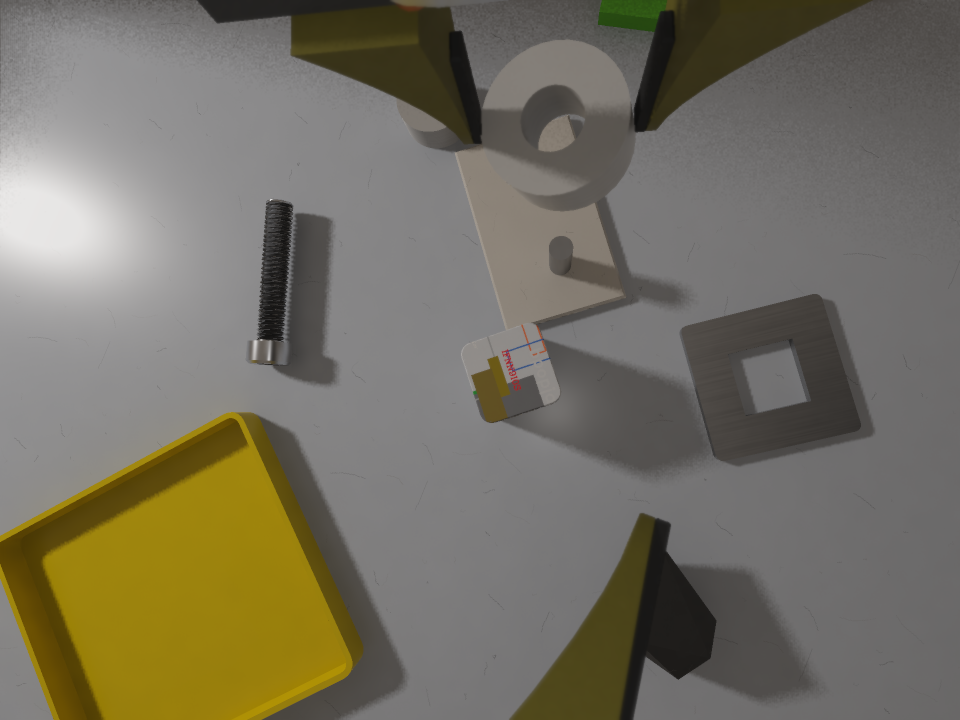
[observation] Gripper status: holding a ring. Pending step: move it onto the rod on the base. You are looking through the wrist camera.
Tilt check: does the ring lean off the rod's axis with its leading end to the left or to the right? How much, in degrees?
Right, 11°
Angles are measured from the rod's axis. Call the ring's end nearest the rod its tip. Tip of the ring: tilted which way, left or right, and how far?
11° to the right
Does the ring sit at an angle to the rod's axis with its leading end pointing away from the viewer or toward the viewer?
Away
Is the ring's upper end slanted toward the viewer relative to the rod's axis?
Yes
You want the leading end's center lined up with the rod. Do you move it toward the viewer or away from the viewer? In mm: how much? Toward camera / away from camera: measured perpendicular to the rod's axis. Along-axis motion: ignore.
Away, 1.1 mm
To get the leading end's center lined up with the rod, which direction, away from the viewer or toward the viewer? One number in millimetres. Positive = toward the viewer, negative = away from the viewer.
-1.1
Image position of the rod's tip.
[561, 247]
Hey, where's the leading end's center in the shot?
[566, 143]
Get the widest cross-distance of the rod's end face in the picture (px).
25 px
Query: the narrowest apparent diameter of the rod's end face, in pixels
24 px
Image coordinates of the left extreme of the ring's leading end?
[502, 147]
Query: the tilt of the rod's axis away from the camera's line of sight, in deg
15°
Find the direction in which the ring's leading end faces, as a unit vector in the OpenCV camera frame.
[0.31, -0.04, 0.95]
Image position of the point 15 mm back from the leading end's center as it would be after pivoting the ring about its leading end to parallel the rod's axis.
[568, 109]
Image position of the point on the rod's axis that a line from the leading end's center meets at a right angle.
[566, 139]
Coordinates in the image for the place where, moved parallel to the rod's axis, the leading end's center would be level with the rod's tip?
[561, 250]
